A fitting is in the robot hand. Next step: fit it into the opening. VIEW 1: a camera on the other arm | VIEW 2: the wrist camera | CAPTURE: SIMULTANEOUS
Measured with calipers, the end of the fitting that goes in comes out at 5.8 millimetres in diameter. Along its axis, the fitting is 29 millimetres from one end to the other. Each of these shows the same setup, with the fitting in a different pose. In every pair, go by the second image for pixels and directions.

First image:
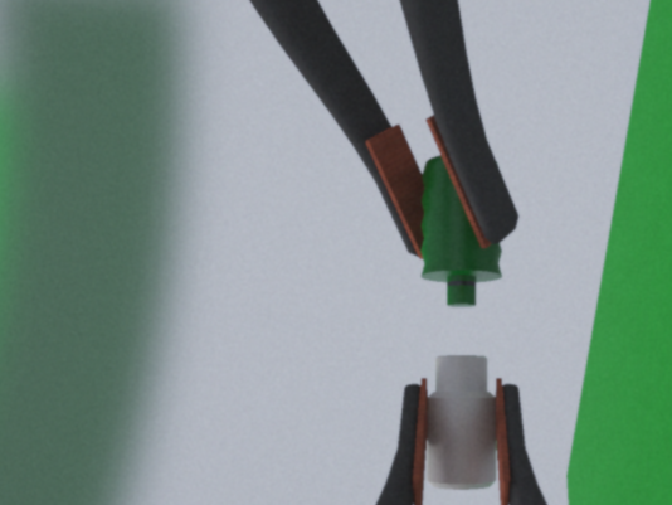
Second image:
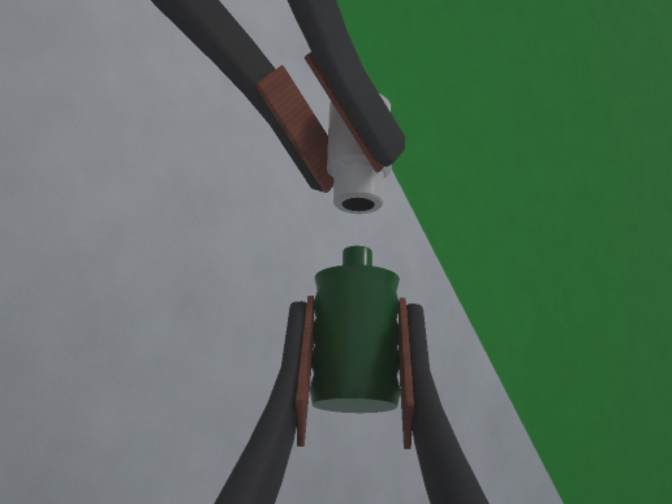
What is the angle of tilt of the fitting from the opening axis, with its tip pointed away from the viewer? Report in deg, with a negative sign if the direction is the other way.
0

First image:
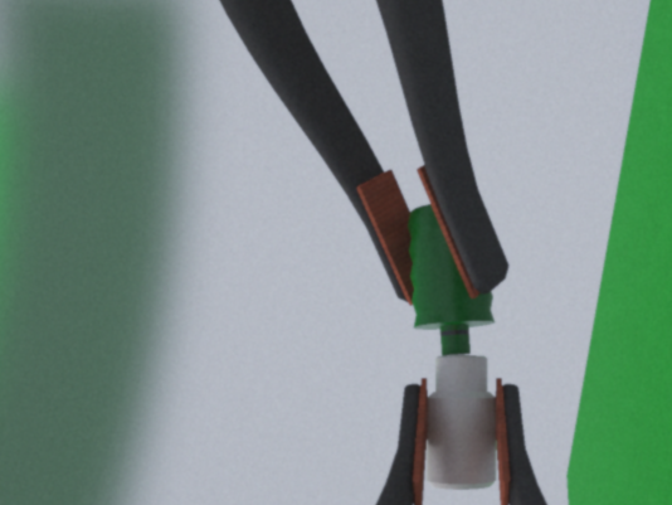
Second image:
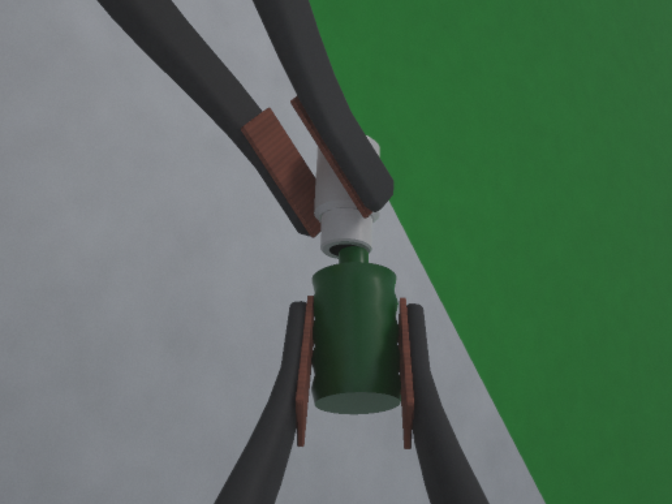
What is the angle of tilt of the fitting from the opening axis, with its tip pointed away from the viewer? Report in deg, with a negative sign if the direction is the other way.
3

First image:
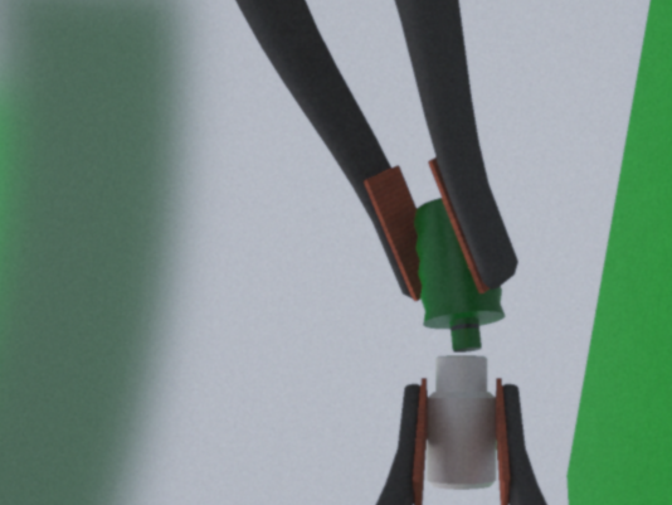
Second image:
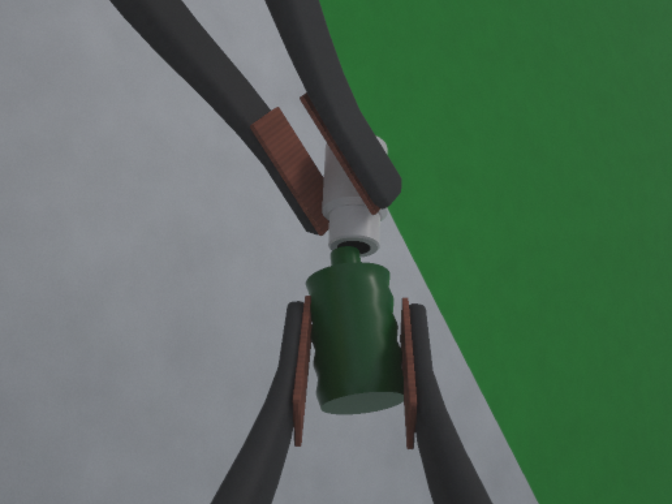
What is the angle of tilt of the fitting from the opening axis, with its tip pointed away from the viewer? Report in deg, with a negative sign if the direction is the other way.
0

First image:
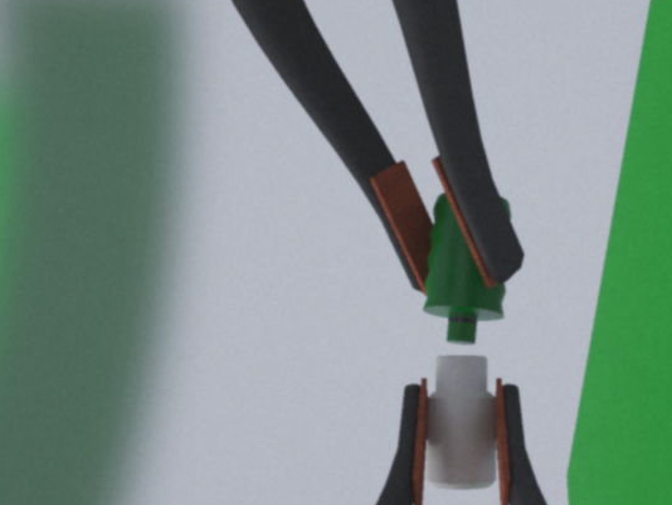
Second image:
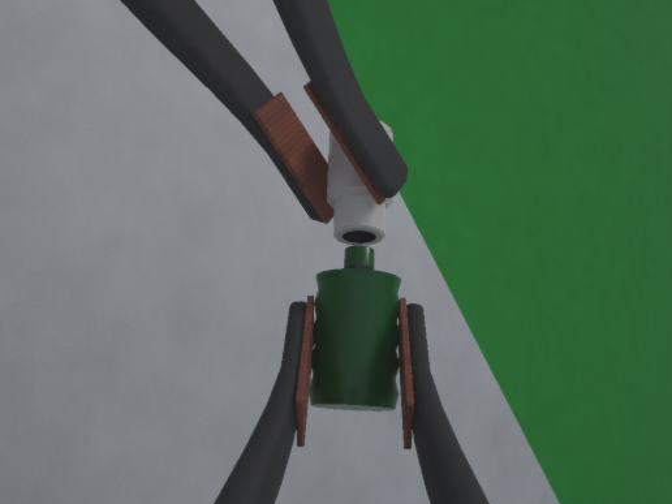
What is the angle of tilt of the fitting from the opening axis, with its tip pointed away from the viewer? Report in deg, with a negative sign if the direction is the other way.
-6

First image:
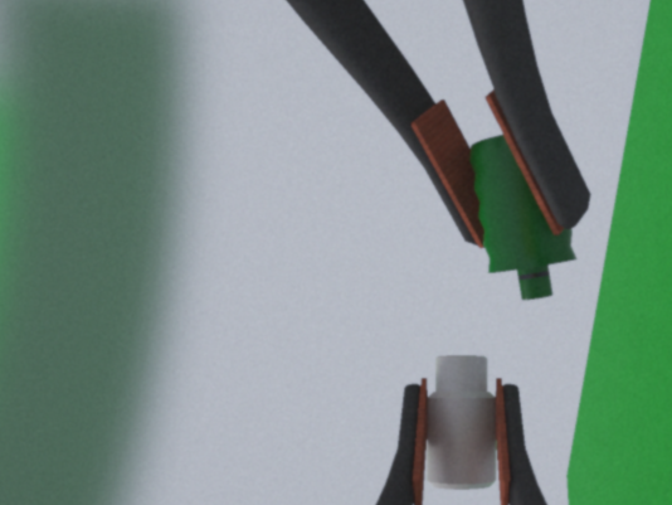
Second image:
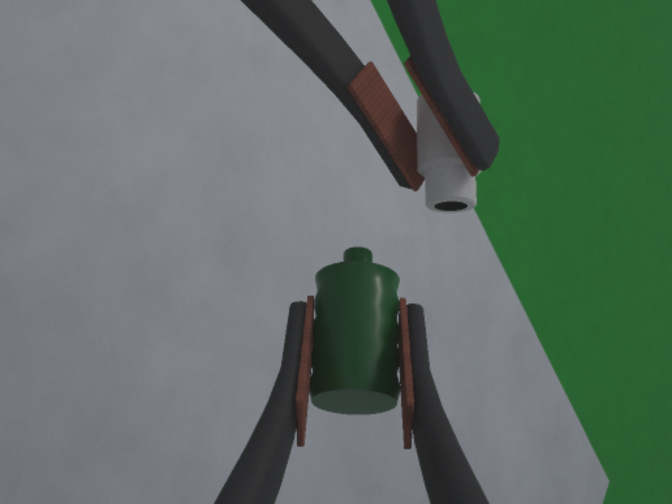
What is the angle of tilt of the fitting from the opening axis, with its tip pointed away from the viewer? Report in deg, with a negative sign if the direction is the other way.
14
